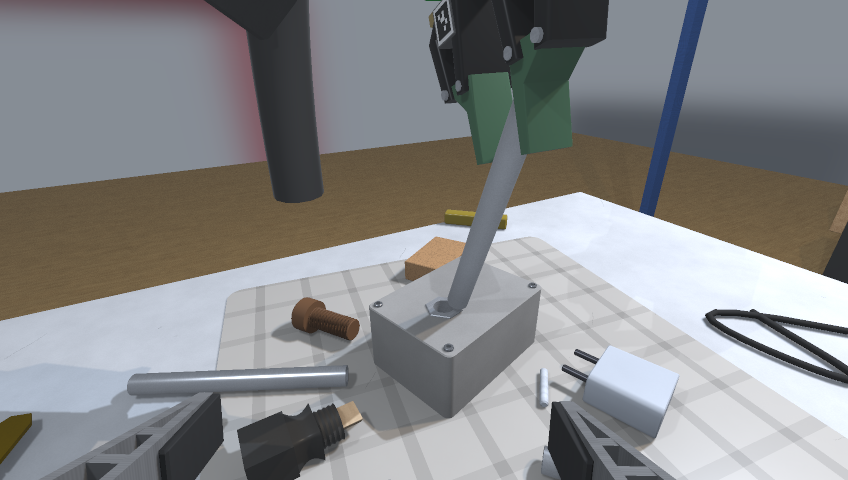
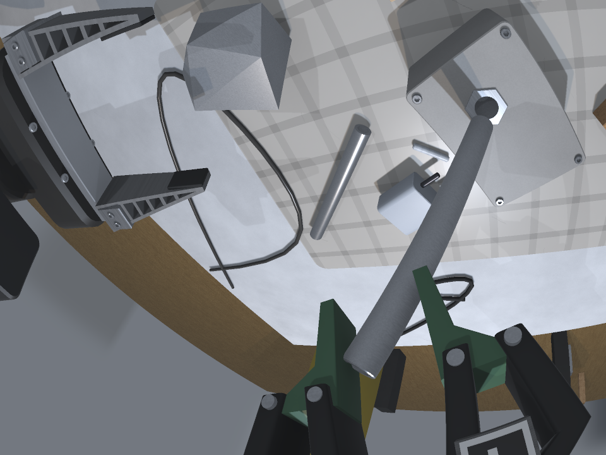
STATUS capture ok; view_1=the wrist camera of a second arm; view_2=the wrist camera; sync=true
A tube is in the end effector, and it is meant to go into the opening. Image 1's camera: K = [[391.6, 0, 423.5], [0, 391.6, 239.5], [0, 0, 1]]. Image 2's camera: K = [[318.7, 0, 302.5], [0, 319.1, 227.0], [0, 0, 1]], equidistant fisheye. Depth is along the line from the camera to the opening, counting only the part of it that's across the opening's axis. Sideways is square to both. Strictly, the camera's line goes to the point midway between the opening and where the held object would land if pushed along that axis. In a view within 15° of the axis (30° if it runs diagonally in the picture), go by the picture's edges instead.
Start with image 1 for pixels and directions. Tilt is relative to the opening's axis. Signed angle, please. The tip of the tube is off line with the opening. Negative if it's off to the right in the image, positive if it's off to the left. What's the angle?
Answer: 11°
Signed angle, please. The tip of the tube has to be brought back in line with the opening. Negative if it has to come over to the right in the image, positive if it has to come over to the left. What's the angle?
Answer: -11°
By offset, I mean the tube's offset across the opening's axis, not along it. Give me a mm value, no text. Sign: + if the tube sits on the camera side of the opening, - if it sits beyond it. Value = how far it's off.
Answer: 2
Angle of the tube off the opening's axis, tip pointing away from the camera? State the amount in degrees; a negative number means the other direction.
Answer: 18
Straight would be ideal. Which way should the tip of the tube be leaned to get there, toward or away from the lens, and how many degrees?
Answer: Toward the lens, 18°
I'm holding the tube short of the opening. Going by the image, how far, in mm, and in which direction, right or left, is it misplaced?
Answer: 8 mm, right
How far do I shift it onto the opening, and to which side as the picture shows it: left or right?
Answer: 8 mm to the left
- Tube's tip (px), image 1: (457, 300)
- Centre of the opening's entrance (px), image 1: (443, 306)
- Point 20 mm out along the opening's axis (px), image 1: (444, 278)
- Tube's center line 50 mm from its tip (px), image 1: (478, 243)
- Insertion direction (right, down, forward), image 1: [0.01, 0.90, 0.43]
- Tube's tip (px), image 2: (481, 125)
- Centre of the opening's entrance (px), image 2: (486, 108)
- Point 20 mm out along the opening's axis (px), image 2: (493, 125)
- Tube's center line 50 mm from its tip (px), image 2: (455, 190)
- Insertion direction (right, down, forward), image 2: [0.31, -0.71, 0.63]
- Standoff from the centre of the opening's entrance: 5 mm
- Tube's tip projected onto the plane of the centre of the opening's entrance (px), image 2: (480, 121)
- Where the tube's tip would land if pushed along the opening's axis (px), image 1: (457, 308)
